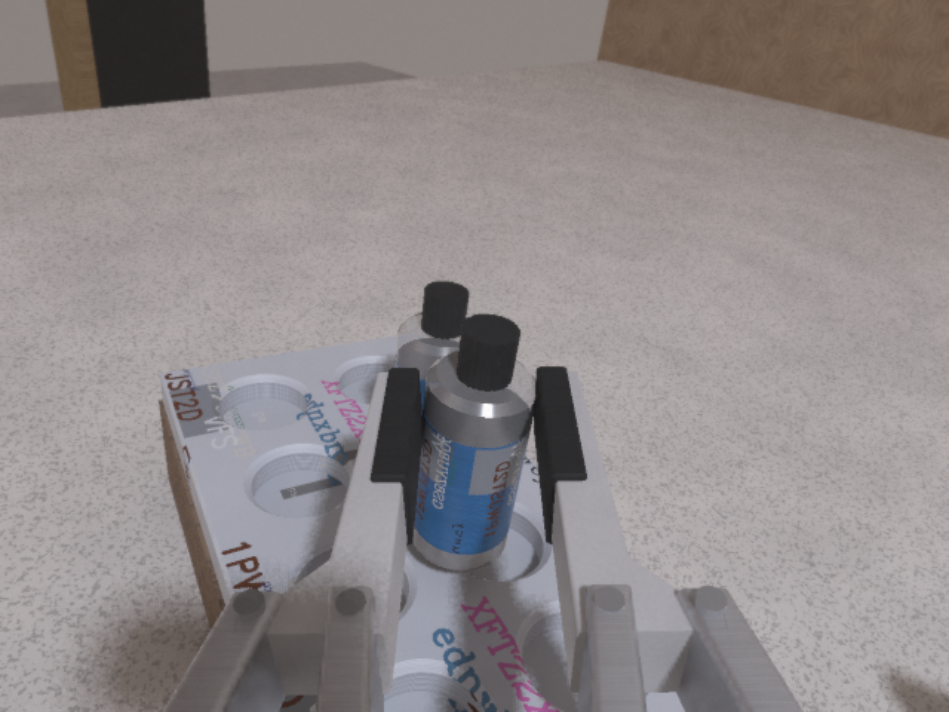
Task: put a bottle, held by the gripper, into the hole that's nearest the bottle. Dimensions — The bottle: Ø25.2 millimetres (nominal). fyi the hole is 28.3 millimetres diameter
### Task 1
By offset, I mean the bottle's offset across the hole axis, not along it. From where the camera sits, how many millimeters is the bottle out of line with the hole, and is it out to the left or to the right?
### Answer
10 mm, to the left
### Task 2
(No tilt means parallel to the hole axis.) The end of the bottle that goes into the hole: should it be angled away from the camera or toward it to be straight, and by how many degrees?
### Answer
Toward the camera, 3°
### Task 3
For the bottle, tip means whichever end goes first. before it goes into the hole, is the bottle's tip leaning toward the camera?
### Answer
no
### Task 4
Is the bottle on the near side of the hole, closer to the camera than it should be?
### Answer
Yes
